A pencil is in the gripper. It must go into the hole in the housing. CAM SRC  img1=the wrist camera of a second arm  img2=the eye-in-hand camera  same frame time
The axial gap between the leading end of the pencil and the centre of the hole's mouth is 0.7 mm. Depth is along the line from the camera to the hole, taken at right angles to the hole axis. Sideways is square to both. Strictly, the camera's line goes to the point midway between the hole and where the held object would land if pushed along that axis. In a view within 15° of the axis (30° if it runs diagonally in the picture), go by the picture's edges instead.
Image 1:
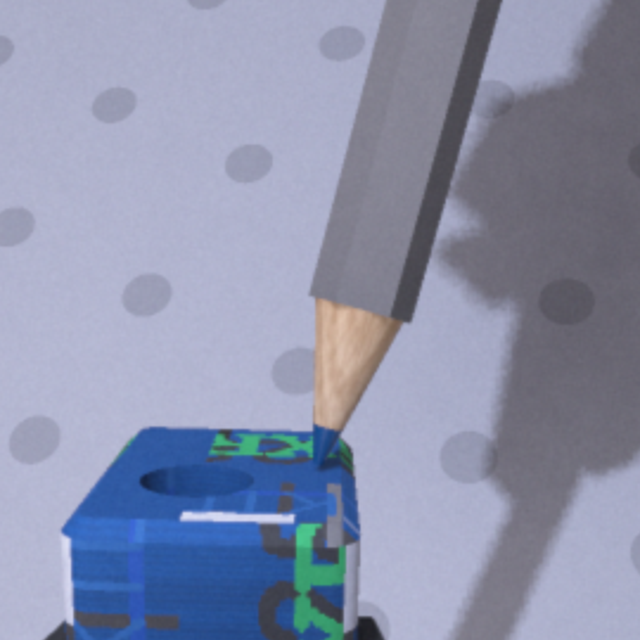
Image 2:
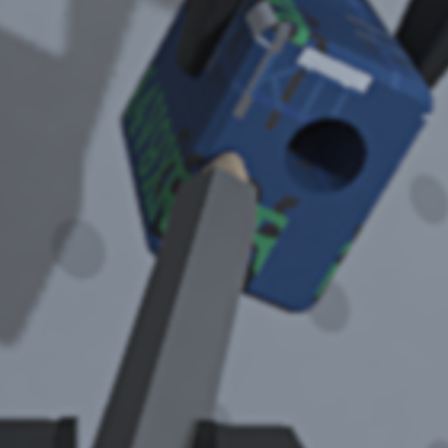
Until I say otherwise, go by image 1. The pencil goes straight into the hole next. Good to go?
No. Swing the pencil's tail end 14° left and 6° to the near side, pivoting on its leading end. Move the pencil 1.09 cm left and 0.33 cm to the near side. Then guide it straight in.
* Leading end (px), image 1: (317, 464)
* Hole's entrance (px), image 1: (197, 480)
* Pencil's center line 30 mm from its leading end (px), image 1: (407, 136)
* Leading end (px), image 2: (233, 151)
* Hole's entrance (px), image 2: (325, 155)
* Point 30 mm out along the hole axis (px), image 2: (383, 276)
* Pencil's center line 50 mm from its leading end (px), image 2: (170, 374)
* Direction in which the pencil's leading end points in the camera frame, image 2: [0.13, -0.37, 0.92]
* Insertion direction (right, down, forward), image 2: [-0.13, -0.37, 0.92]
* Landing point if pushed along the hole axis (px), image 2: (232, 149)
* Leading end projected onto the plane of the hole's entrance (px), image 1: (317, 471)
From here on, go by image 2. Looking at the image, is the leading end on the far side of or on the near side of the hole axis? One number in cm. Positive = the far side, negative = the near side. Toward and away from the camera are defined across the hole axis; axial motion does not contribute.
-0.56
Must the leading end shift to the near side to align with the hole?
No
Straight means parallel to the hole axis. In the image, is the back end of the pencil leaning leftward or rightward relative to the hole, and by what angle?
Leftward, 14°
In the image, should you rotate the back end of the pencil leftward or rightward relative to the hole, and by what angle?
Rightward, 14°
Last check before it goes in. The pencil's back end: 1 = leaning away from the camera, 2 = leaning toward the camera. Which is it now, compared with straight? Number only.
2
